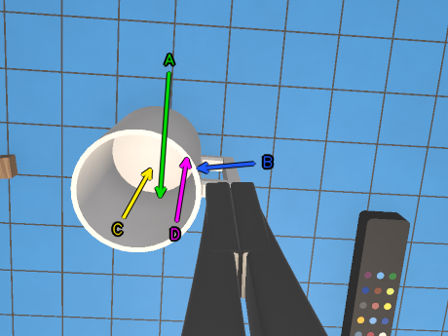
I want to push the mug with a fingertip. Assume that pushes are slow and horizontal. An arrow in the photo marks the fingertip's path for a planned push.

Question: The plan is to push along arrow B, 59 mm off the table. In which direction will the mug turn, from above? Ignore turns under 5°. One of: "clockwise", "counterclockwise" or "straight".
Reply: straight

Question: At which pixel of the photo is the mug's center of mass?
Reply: [156, 165]

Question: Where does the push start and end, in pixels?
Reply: From [253, 163] to [199, 168]
